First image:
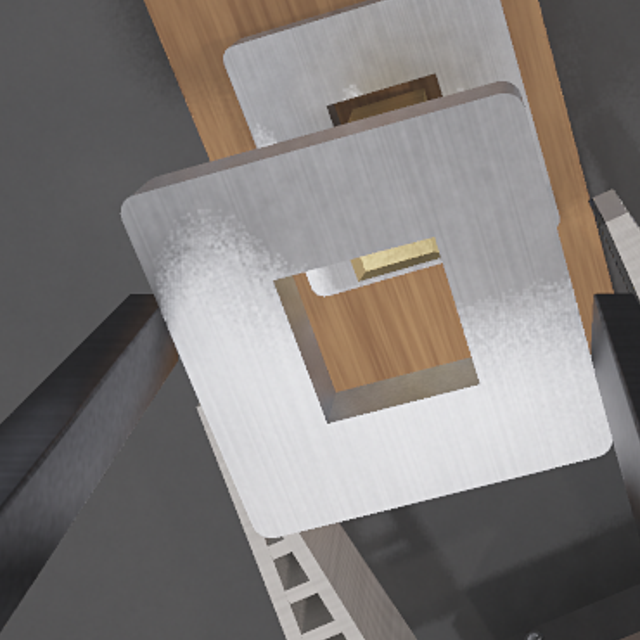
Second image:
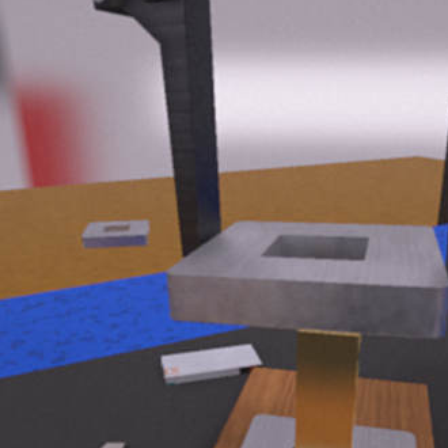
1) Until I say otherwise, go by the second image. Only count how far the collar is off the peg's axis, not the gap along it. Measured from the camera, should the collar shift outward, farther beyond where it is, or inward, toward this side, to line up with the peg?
Outward
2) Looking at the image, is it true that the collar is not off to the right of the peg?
Yes
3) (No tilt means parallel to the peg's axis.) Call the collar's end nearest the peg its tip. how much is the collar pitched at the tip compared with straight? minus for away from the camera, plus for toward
+3°
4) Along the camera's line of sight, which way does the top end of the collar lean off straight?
Away from the camera
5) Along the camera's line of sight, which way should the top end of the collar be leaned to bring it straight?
Toward the camera
